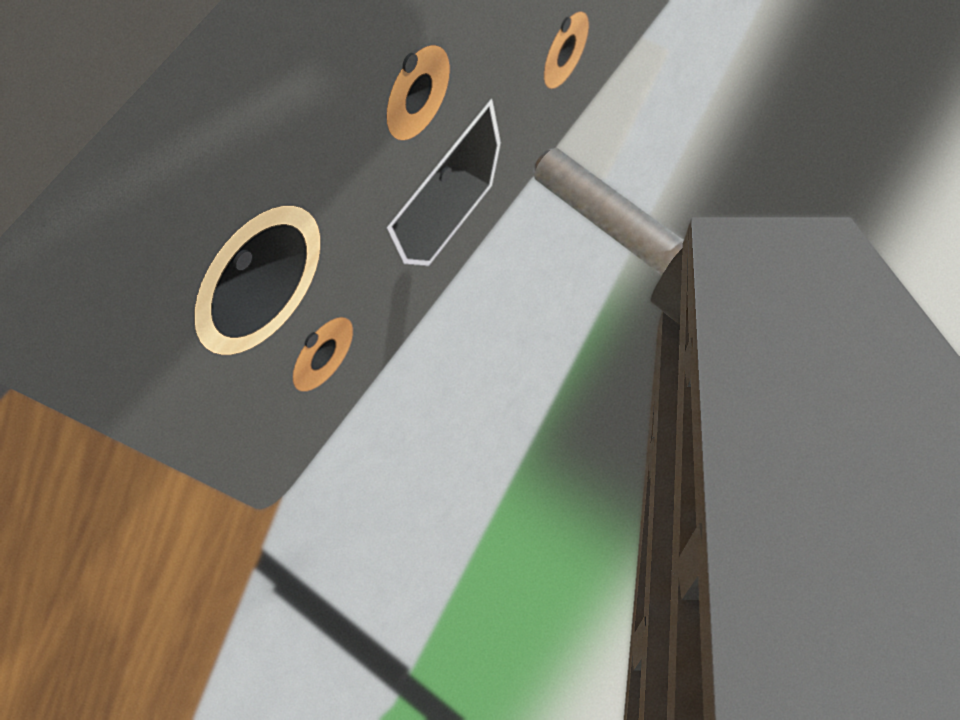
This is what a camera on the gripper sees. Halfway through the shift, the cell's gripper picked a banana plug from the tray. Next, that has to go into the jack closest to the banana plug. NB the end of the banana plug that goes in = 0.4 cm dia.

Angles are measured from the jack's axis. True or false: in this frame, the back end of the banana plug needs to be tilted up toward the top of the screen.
True
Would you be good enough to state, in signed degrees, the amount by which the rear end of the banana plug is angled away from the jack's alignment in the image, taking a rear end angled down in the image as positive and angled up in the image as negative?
+7°
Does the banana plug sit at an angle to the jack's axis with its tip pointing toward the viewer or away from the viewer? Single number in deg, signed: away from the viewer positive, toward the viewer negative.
1
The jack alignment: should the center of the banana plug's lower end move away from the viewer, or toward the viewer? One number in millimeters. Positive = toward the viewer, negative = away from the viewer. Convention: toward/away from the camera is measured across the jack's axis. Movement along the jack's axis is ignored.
0.6
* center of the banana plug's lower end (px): (542, 161)
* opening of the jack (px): (418, 93)
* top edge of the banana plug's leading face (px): (550, 149)
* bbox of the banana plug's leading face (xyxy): [533, 149, 551, 172]
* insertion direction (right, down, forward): [-0.80, -0.52, 0.31]
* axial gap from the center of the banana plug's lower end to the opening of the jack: 16.1 mm
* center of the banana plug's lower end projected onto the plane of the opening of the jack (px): (420, 95)
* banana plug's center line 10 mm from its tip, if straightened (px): (625, 206)
